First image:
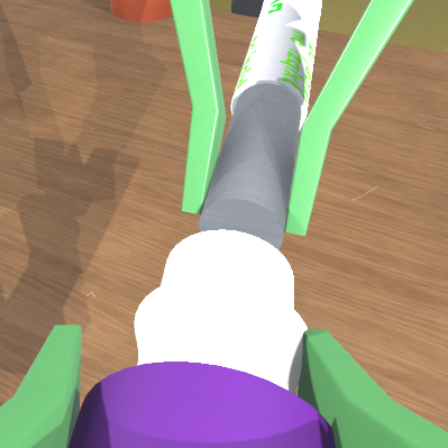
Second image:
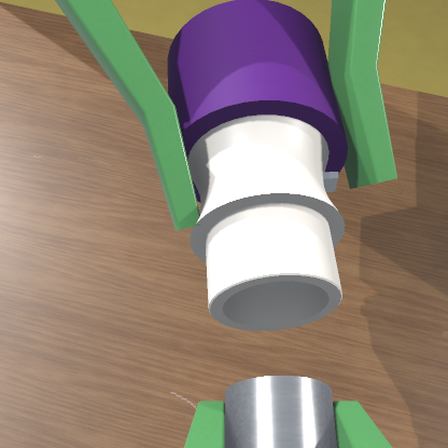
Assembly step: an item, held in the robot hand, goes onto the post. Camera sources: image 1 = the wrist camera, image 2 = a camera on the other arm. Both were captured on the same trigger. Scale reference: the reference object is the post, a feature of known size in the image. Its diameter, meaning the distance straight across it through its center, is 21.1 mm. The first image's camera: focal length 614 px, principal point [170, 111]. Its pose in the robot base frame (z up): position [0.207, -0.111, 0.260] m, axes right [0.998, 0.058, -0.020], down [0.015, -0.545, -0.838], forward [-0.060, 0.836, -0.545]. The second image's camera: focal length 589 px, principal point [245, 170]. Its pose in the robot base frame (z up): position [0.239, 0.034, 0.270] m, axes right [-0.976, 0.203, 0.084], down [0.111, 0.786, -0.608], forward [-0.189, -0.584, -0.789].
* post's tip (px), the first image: [240, 231]
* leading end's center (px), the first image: [228, 276]
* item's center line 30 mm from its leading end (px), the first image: [212, 400]
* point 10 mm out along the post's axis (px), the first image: [233, 261]
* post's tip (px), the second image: [278, 393]
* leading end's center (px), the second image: [275, 305]
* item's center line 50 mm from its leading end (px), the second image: [254, 127]
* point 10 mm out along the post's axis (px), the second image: [276, 343]
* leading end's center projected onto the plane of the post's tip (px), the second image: [279, 388]
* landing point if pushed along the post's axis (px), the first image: [241, 223]
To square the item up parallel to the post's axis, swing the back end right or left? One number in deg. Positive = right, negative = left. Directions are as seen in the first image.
-4
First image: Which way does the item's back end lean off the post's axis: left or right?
right
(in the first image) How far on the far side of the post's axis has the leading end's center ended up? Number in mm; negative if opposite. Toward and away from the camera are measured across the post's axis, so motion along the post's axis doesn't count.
-3
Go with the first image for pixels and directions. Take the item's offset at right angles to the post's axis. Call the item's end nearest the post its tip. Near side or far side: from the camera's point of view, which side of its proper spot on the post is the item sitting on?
Near side
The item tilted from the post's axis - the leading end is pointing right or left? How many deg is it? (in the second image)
right, 4°
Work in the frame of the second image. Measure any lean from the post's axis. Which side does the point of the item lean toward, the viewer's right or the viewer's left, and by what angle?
The viewer's right, 4°
